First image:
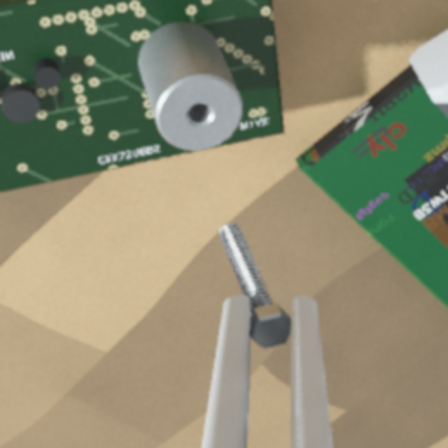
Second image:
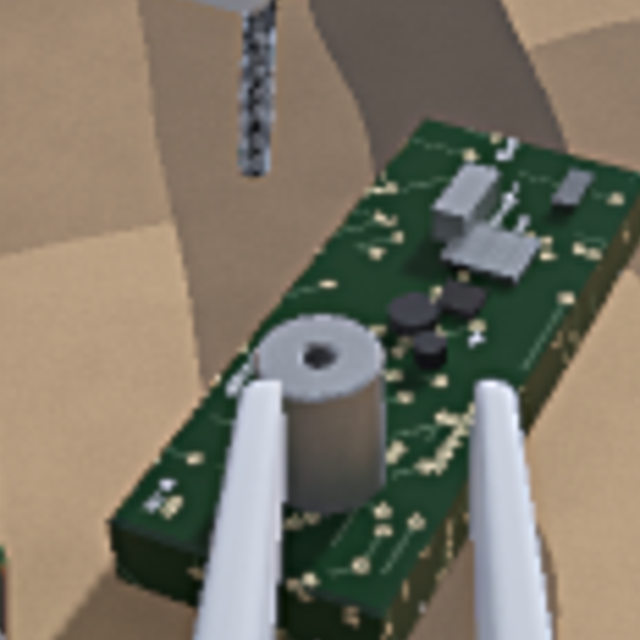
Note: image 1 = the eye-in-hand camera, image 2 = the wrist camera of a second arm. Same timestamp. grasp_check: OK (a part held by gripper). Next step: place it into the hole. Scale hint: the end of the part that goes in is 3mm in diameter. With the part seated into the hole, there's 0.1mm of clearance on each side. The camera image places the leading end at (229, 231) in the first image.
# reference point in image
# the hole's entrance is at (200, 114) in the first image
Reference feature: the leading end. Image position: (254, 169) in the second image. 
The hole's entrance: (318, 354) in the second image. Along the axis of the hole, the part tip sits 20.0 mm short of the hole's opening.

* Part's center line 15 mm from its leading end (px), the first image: (255, 292)
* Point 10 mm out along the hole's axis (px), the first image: (214, 153)
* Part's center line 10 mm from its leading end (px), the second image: (257, 81)
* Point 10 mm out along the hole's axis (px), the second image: (312, 274)
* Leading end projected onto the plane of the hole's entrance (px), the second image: (269, 334)
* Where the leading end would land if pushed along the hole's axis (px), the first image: (200, 149)

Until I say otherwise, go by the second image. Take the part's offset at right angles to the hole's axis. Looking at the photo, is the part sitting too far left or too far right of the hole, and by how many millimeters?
Too far left, 5 mm

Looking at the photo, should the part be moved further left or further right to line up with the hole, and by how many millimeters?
Further right, 5 mm

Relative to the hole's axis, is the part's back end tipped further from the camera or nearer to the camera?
Nearer

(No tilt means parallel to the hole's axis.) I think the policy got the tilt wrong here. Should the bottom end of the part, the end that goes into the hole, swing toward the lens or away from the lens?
toward

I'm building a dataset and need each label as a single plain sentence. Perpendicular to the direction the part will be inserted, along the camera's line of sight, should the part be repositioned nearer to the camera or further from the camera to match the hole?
It should be repositioned nearer to the camera.

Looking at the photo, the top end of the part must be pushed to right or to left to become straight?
left

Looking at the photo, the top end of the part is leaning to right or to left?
right
